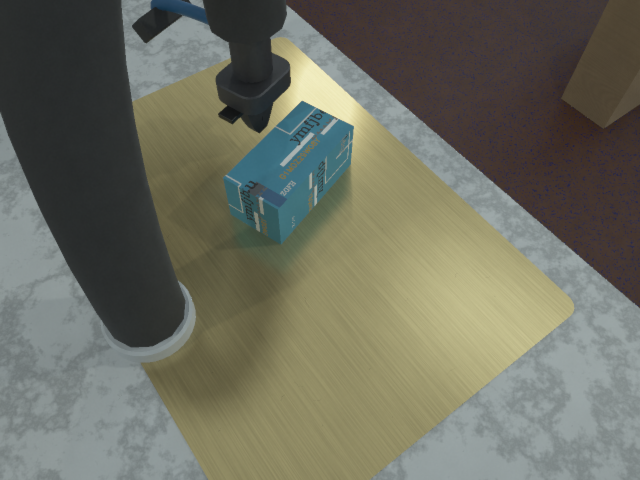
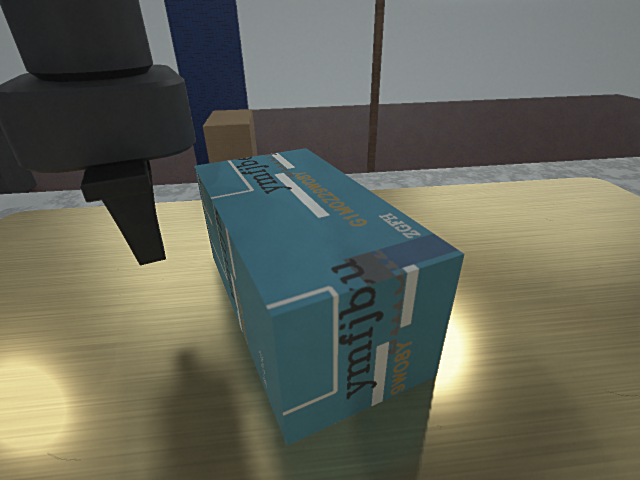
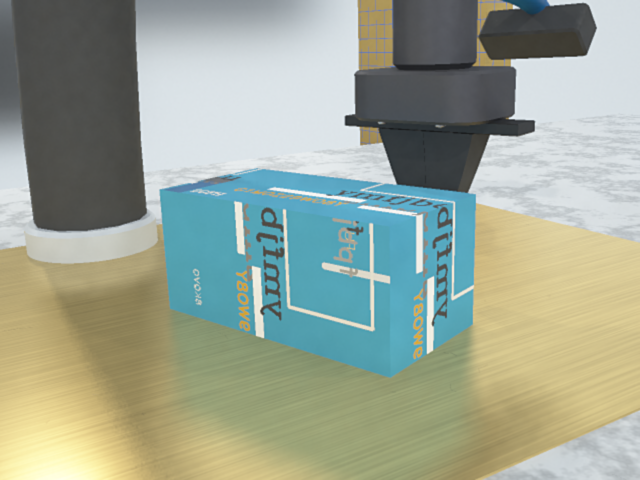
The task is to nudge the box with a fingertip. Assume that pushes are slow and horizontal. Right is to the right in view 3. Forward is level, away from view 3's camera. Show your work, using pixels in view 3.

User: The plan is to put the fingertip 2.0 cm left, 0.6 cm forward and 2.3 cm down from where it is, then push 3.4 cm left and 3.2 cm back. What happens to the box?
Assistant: Center of mass: (312, 255)
Path: (394, 265) to (334, 285)
Looking along the push, its line passes 0.1 cm left of the center of mass.
That leaves almost no lever to turn it.
Answer: It slides along with almost no turn.
